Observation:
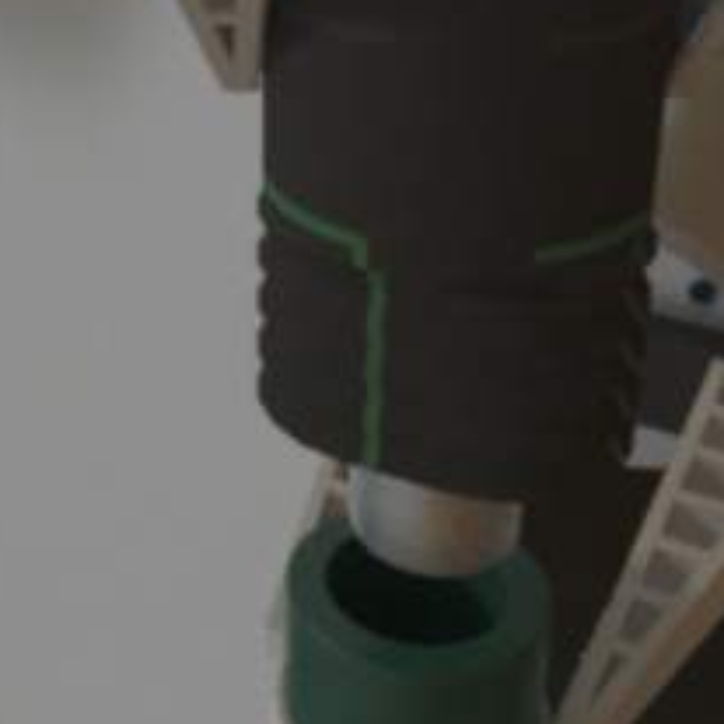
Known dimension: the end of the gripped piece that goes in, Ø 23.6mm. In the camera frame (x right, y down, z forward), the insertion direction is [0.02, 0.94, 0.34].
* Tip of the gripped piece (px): (432, 522)
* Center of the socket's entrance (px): (416, 582)
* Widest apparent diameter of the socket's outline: 188 px
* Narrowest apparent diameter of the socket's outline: 118 px
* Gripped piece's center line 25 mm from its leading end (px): (441, 372)
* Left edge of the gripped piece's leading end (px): (353, 513)
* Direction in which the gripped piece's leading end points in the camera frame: [0.04, 0.93, 0.38]
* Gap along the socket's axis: 11.6 mm
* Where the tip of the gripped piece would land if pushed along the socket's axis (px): (428, 589)
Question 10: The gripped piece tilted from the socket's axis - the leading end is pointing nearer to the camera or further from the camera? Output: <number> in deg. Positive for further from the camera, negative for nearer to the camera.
2.2
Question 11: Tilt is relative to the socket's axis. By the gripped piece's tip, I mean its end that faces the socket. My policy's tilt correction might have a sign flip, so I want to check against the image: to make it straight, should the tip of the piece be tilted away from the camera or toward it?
The tip should be tilted toward the camera.
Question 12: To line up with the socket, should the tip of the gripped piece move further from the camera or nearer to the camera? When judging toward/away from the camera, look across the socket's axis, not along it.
Further
